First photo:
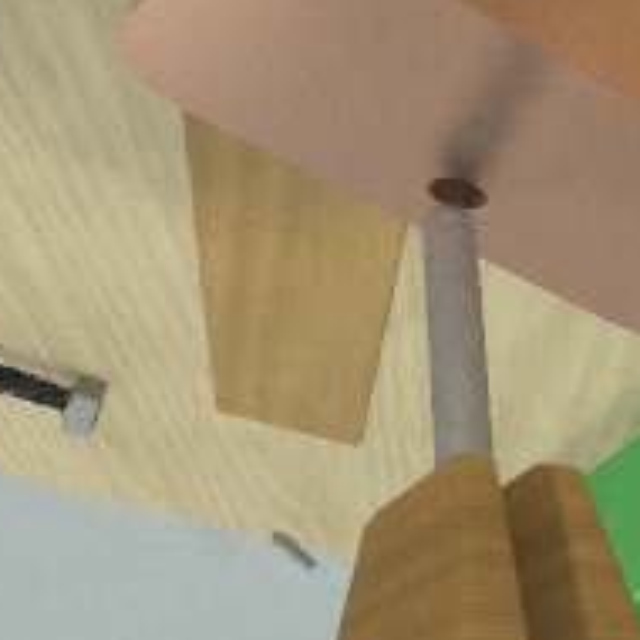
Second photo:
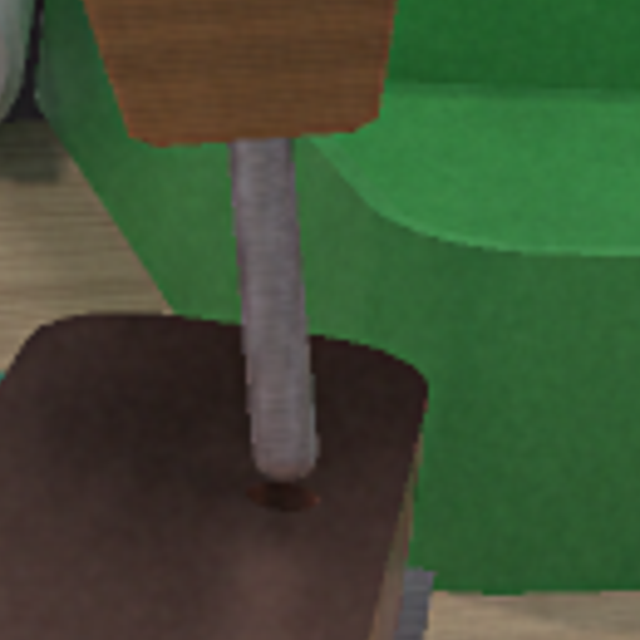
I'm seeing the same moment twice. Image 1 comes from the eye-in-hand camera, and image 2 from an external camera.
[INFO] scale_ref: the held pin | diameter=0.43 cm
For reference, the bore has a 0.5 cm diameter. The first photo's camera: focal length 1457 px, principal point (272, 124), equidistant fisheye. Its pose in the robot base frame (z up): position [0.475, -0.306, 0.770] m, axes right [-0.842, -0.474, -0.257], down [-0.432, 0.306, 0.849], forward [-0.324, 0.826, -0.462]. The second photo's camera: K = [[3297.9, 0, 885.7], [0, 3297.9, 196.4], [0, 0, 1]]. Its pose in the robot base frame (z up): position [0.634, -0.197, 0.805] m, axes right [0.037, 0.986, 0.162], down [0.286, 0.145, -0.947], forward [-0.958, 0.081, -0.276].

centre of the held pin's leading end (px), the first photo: (447, 206)
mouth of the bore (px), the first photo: (456, 193)
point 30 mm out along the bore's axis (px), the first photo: (369, 556)
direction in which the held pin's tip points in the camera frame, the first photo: [0.00, -0.83, 0.56]
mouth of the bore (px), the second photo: (282, 496)
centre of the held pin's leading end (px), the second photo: (287, 481)
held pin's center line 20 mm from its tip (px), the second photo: (263, 189)
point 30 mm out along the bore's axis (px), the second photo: (333, 74)
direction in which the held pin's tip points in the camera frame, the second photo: [0.06, 0.99, 0.12]
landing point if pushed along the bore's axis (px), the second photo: (285, 499)
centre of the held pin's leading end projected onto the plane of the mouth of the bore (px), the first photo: (450, 192)
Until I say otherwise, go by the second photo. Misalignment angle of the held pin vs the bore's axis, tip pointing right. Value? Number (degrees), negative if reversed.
11.3
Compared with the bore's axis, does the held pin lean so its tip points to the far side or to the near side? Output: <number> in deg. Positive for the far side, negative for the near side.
-11.3
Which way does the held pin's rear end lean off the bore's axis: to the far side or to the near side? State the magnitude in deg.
far side, 11.3 deg
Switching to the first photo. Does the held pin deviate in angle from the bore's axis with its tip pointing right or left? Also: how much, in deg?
left, 14.9 deg
